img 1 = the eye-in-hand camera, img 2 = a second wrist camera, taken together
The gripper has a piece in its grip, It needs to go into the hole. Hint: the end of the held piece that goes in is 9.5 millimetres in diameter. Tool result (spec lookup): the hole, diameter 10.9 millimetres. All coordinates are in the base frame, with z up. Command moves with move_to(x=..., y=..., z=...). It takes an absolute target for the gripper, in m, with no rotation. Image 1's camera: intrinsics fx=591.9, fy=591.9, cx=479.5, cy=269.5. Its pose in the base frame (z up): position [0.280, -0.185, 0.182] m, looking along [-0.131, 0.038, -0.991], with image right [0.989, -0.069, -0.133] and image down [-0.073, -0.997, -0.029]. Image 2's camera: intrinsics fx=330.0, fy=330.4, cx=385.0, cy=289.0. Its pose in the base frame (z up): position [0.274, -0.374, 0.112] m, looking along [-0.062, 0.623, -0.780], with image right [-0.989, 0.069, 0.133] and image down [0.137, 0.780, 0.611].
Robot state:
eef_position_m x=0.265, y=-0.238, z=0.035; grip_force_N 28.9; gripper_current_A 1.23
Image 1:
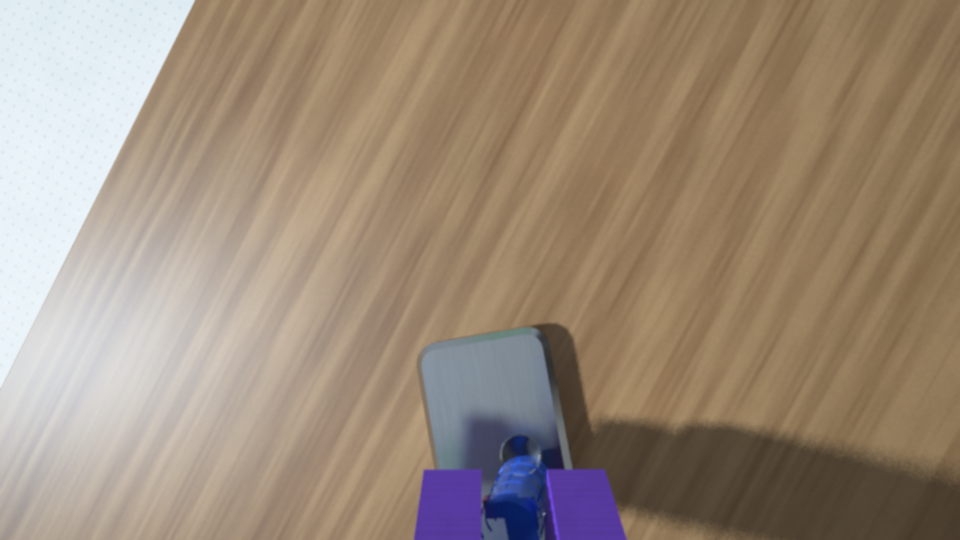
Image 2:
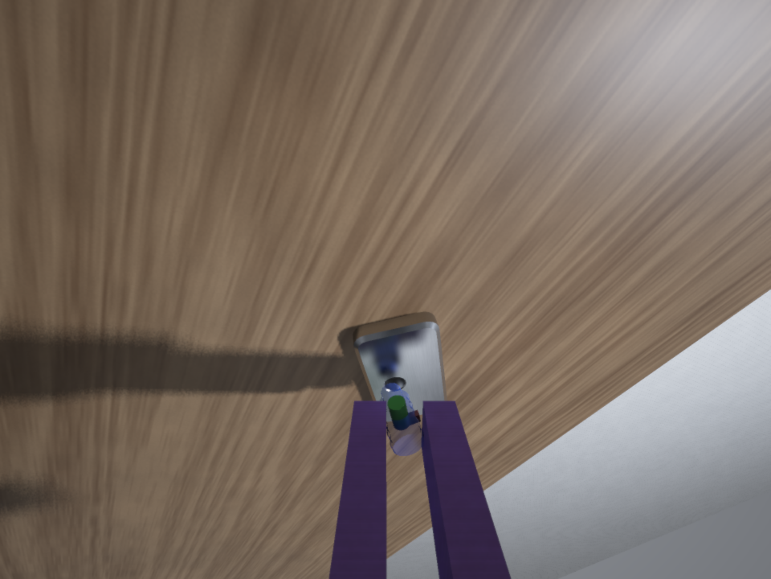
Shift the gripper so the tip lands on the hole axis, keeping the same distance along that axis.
move_to(x=0.262, y=-0.235, z=0.035)

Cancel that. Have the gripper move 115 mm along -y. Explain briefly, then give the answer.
Now at x=0.265, y=-0.238, z=0.035
Move by x=0.000, y=-0.115, z=0.000
x: 0.265 + 0.000 = 0.265
y: -0.238 - 0.115 = -0.353
z: 0.035 + 0.000 = 0.035
Answer: move_to(x=0.265, y=-0.353, z=0.035)
